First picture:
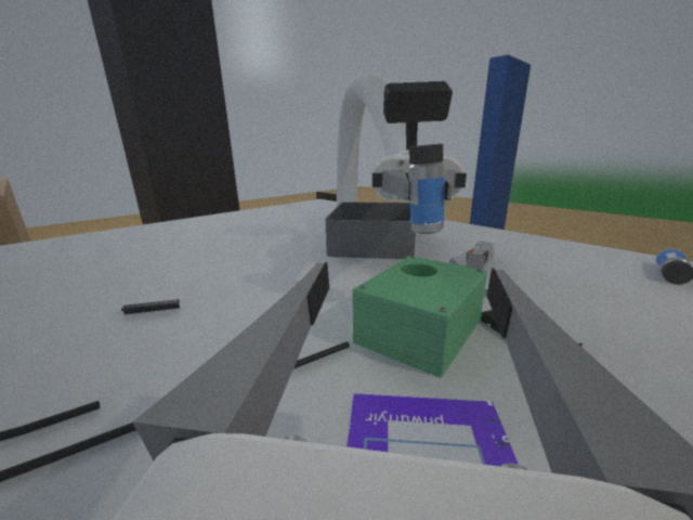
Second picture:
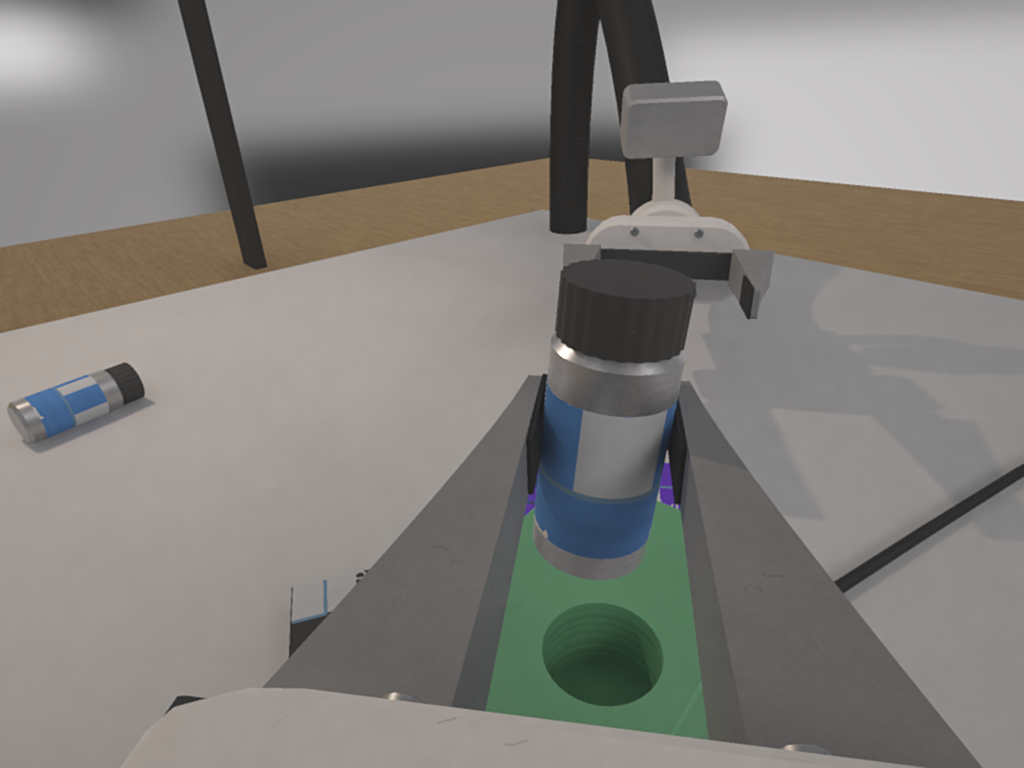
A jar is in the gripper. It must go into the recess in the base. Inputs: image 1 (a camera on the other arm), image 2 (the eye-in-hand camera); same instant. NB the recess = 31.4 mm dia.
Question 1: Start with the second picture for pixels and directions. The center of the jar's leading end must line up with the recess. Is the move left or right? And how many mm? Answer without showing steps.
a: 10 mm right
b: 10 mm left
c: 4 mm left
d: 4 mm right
d

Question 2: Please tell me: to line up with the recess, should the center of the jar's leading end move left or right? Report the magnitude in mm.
right, 4 mm

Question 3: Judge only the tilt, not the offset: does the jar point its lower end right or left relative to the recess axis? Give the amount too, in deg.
left, 5°

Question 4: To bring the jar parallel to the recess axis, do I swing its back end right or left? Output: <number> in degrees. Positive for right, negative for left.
-5

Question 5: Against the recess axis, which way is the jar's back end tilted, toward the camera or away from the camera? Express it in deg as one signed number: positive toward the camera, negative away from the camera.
-2

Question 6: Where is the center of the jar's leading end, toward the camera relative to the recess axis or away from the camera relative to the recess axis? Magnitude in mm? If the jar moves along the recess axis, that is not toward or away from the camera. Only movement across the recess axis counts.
away, 1 mm

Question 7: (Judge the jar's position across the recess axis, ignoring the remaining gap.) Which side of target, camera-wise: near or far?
Far.

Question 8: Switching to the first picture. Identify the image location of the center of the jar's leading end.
(427,230)

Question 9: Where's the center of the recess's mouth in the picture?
(419,269)

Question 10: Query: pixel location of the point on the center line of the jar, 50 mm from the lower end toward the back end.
(426,166)

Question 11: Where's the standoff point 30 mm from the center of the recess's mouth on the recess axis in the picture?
(421,236)

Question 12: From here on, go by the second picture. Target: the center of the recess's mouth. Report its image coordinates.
(601,650)

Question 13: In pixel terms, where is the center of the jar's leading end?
(587,544)

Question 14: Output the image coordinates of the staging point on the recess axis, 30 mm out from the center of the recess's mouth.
(605,564)

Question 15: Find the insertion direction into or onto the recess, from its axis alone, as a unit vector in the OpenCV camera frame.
[0.04, 0.88, 0.46]

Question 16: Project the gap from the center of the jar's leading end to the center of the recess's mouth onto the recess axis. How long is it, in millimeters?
35 mm

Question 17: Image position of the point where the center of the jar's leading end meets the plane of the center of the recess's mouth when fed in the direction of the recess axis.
(585,646)

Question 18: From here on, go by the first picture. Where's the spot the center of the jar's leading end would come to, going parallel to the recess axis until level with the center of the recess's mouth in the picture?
(424,270)

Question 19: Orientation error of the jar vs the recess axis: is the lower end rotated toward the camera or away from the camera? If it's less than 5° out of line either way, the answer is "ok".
ok

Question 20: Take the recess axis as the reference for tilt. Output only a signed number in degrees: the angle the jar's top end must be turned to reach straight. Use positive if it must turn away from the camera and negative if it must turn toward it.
2
